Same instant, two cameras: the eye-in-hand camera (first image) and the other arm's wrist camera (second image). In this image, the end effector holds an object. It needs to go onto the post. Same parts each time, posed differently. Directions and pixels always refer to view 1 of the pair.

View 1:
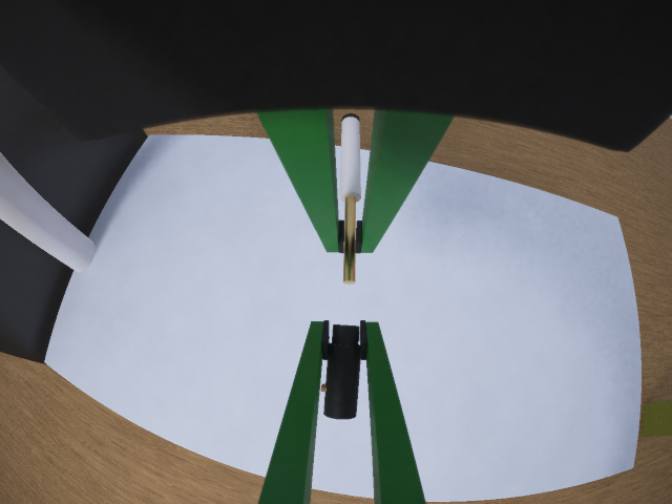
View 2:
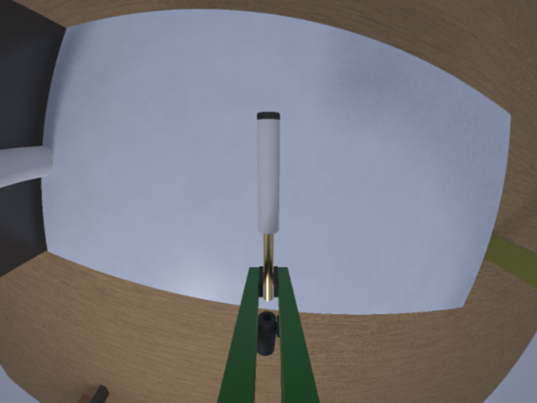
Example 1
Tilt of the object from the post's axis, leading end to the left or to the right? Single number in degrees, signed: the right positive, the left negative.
2.4
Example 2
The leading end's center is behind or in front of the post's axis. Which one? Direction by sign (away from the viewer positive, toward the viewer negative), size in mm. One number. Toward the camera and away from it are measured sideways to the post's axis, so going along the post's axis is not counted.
3.0
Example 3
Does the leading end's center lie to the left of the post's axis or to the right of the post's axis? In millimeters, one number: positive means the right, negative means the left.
-0.9
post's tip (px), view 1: x=349, y=282
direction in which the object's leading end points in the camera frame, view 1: [0.07, -0.97, 0.23]

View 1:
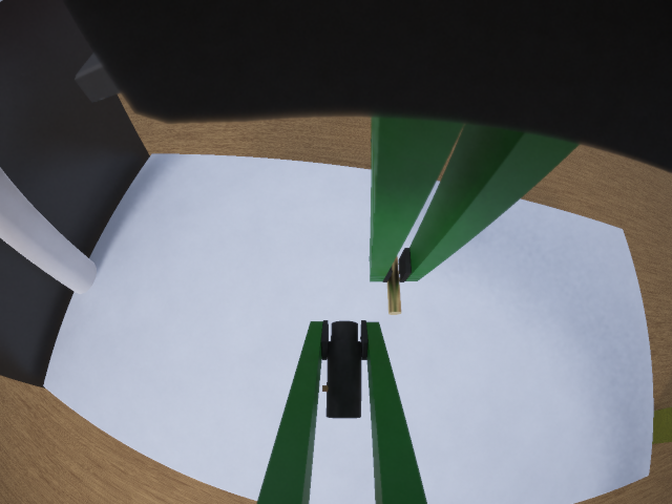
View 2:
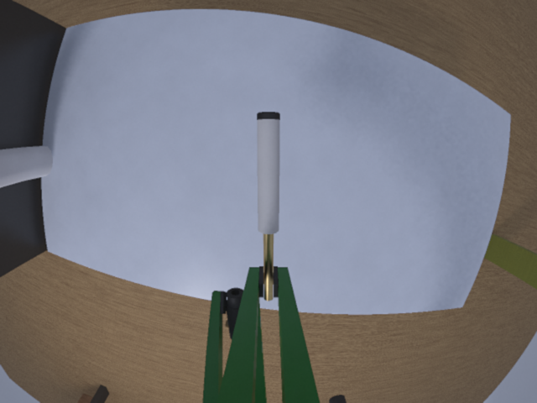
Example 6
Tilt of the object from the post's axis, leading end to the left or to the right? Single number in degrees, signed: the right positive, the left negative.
0.0
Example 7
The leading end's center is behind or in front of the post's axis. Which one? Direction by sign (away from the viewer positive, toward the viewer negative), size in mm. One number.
7.0
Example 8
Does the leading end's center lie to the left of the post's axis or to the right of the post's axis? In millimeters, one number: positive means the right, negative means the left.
-23.2
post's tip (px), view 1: x=394, y=313
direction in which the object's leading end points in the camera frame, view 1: [0.02, -0.89, 0.45]

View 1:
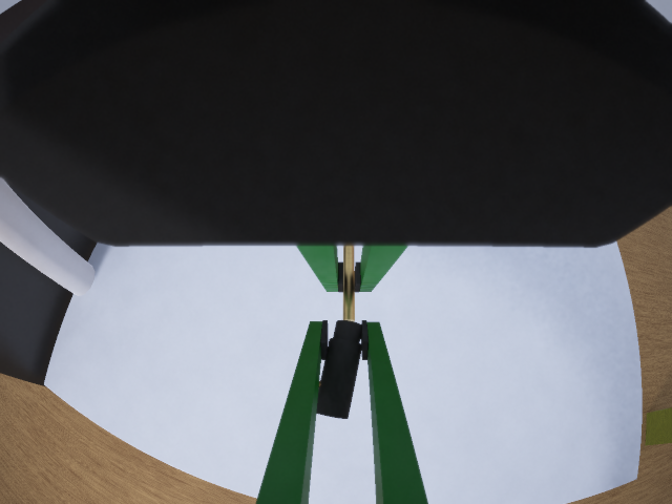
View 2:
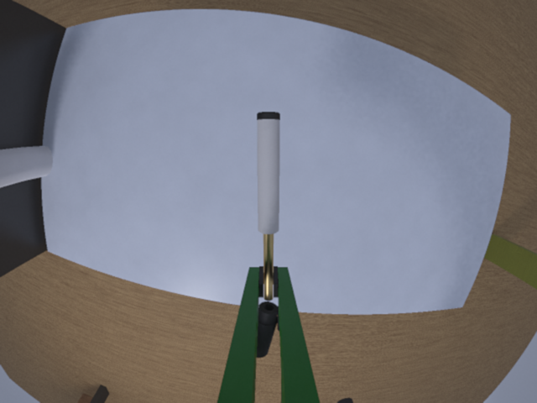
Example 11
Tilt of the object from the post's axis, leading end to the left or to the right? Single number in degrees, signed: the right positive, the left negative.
10.6
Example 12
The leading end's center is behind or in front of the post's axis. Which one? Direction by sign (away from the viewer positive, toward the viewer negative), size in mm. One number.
-6.1
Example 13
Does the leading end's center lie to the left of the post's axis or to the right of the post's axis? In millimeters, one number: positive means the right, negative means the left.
0.3
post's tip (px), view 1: x=348, y=321
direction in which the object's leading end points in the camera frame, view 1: [0.20, -0.88, 0.44]
